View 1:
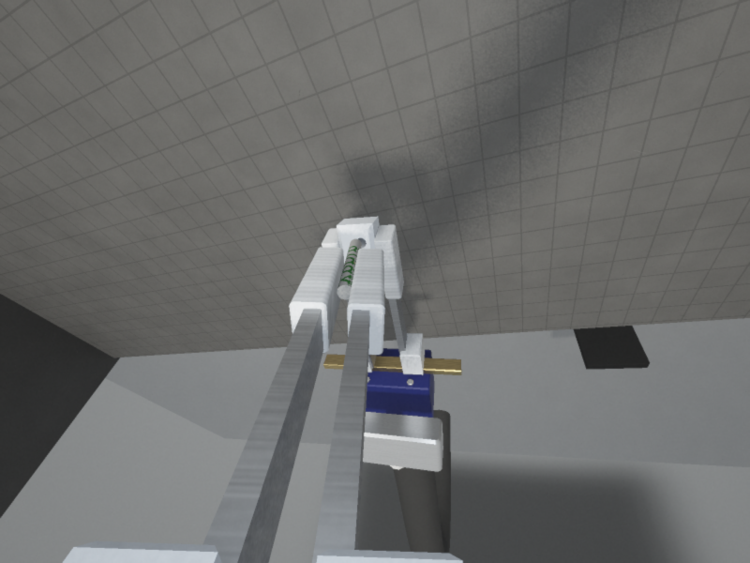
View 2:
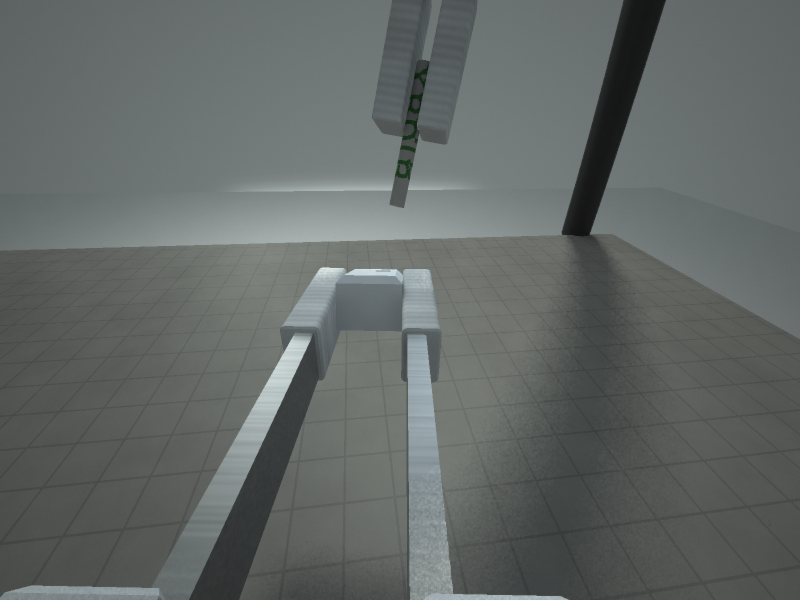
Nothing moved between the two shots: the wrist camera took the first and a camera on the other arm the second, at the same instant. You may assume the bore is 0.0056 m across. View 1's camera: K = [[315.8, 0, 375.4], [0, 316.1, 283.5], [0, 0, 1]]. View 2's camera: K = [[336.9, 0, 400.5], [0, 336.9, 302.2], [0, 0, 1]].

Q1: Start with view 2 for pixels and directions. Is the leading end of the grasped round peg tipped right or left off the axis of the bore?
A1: Left
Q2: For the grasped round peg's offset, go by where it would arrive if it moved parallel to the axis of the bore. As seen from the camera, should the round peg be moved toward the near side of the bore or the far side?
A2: near
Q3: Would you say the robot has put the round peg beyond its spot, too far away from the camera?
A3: Yes
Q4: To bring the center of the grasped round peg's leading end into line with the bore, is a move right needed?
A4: No
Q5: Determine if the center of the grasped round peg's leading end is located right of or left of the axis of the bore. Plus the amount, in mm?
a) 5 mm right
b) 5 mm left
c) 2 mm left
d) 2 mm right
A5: a
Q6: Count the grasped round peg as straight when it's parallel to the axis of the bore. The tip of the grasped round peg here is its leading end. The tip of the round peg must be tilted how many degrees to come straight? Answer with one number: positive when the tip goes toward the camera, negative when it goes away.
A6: +2°
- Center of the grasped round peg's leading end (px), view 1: (355, 244)
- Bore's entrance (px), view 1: (361, 242)
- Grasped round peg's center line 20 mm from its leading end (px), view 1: (352, 261)
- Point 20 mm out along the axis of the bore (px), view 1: (350, 256)
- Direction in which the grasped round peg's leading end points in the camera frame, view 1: [0.02, -0.45, 0.89]
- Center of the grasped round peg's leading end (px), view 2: (396, 206)
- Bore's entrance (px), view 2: (383, 270)
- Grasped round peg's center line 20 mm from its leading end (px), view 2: (408, 147)
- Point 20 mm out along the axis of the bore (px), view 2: (383, 211)
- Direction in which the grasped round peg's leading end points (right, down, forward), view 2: [-0.21, 0.96, 0.21]
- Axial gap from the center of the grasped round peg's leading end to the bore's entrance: 23 mm
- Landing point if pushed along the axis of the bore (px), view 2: (395, 269)
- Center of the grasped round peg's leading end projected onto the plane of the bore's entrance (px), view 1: (367, 230)
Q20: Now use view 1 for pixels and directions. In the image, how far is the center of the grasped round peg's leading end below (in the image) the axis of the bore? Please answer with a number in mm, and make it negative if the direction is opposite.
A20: -7
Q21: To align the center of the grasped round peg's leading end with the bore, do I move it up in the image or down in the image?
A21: Down
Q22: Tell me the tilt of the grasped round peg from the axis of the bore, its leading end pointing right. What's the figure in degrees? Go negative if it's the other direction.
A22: -11
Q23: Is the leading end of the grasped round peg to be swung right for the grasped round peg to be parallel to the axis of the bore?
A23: Yes
